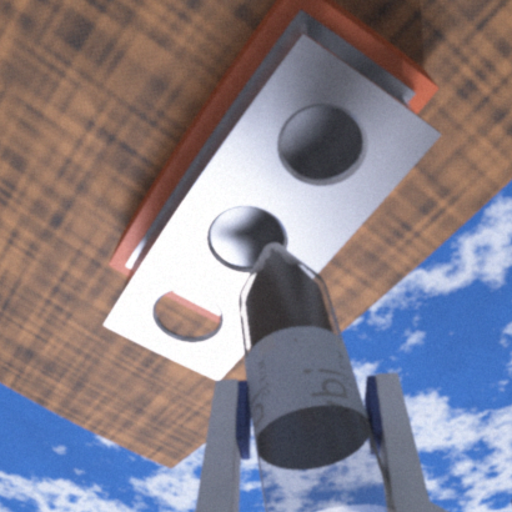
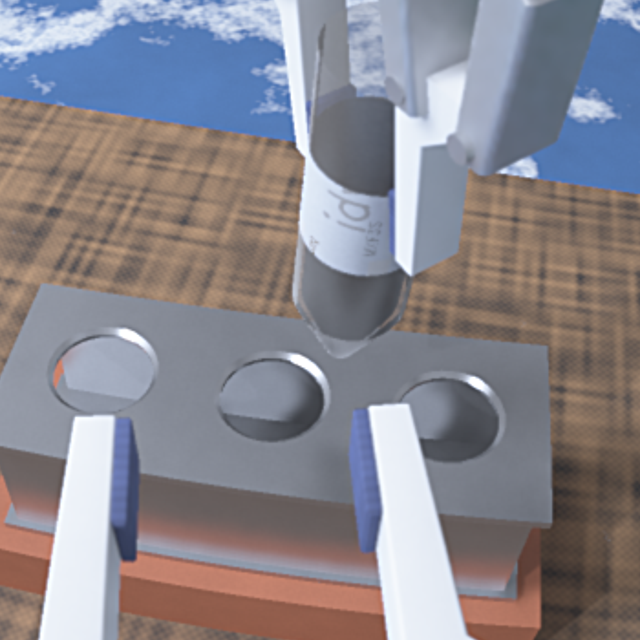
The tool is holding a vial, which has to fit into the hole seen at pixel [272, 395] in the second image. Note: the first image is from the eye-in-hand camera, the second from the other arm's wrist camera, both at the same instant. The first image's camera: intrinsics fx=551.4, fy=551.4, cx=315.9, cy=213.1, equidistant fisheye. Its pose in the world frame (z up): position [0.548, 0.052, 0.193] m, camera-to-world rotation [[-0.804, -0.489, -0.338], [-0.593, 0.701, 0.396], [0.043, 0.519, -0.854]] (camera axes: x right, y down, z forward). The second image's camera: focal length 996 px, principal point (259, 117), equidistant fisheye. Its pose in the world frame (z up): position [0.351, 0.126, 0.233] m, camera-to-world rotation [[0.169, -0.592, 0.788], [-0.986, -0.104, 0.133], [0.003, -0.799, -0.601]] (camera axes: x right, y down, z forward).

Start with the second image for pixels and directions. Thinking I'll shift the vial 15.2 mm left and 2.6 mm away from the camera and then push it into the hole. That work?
Not yet. Tilt the vial's back end 2 degrees left and 8 degrees away from the camera, pivoting on its leading end. Then make that move, and slide it straight in.
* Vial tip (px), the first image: (273, 251)
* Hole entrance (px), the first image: (247, 240)
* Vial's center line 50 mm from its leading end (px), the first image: (300, 379)
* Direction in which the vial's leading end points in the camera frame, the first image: [-0.18, -0.54, 0.82]
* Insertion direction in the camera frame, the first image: [-0.04, -0.52, 0.85]
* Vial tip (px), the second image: (339, 347)
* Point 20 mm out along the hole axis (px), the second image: (273, 343)
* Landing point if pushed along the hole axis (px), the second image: (334, 406)
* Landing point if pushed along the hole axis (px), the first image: (274, 211)
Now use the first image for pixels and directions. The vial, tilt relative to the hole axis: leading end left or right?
Left
